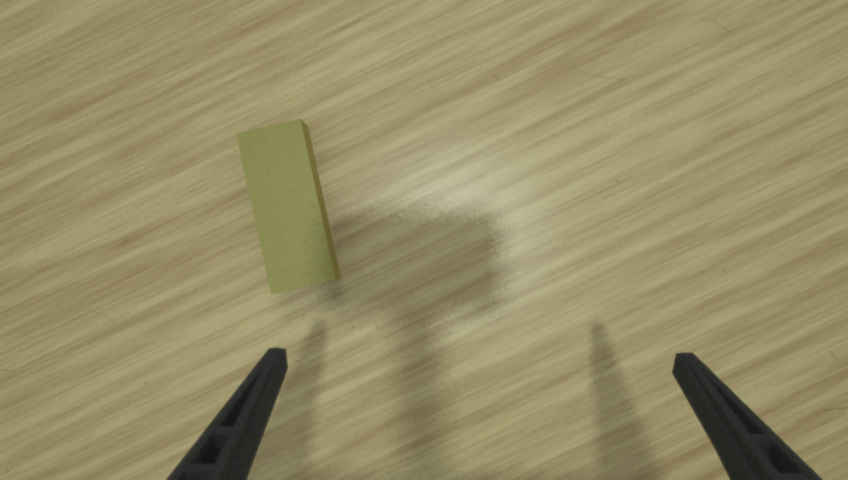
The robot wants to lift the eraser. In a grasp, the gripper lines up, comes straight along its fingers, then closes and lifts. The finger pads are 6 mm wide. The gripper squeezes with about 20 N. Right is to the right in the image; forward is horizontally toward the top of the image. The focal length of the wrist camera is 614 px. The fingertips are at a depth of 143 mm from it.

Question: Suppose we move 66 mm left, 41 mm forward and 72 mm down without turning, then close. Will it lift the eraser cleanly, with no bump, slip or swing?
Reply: Yes

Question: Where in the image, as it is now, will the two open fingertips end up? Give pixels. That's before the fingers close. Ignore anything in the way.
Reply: [151, 205] and [404, 207]

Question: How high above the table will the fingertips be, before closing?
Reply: 8 mm

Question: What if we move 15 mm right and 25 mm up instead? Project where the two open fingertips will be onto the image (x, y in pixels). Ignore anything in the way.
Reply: [335, 381] and [805, 387]

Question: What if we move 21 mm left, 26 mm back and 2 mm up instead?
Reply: [195, 470] and [586, 476]
